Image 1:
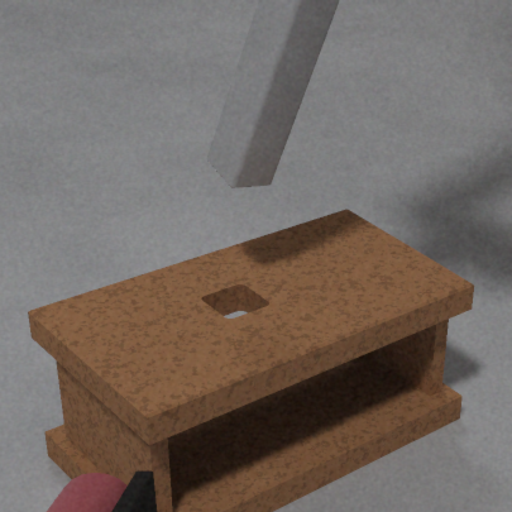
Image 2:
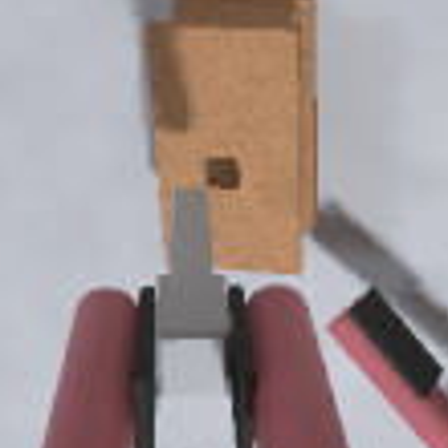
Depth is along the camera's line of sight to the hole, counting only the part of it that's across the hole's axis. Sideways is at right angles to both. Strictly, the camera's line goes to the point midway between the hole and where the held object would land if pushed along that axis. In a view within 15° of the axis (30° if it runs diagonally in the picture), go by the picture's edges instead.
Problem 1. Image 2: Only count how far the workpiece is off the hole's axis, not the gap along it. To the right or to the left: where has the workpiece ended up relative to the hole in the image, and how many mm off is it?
To the left, 3 mm
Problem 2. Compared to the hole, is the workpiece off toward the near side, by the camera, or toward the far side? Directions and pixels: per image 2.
Toward the near side, 1 mm.
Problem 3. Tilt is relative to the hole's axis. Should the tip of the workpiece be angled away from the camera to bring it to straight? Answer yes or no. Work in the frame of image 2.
no
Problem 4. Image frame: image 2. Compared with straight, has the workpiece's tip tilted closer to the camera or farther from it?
Farther from the camera.
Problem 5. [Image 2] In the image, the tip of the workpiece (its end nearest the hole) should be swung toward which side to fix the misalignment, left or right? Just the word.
right
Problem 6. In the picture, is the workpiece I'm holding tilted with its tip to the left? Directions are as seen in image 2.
Yes
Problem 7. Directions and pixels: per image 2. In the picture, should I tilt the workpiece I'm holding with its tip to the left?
No
